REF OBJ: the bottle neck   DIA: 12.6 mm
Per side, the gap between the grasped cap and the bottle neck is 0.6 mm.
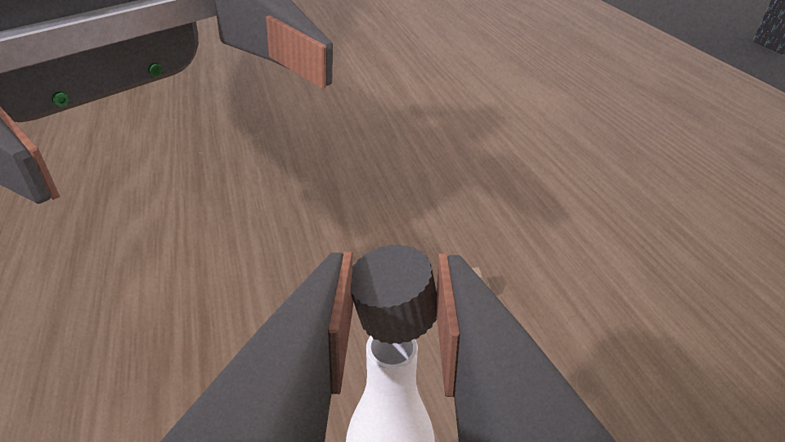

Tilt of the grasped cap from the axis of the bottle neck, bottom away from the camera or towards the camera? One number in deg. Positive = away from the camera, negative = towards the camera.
1
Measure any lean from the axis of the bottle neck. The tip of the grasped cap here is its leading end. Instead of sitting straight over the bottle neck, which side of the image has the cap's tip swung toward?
Right
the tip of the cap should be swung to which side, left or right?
left
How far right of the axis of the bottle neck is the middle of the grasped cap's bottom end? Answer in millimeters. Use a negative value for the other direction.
1.5
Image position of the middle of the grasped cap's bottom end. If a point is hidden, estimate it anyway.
x=399, y=310
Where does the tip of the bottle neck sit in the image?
x=392, y=346
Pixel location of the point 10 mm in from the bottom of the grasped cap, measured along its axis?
x=391, y=281
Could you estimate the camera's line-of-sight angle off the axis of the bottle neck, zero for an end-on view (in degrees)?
37°
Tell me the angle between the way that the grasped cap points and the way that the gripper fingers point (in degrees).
75°
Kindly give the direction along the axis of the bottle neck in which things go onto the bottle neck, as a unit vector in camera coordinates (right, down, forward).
[-0.01, 0.77, 0.64]
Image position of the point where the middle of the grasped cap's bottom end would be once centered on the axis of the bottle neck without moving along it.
x=392, y=311
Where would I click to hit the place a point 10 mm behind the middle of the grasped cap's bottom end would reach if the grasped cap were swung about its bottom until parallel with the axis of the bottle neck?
x=400, y=280
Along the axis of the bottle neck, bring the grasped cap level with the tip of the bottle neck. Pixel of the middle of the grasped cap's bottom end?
x=398, y=345
